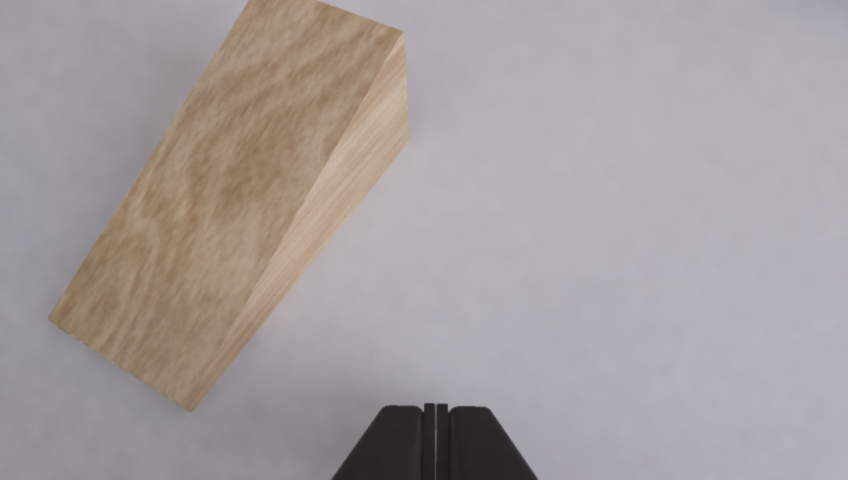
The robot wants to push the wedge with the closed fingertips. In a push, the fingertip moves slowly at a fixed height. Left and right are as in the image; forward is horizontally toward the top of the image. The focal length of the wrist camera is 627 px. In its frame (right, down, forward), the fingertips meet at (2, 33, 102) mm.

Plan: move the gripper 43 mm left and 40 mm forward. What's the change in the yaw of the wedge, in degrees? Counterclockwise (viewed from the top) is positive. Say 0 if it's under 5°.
-32

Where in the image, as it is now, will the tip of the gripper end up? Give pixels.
(216, 239)
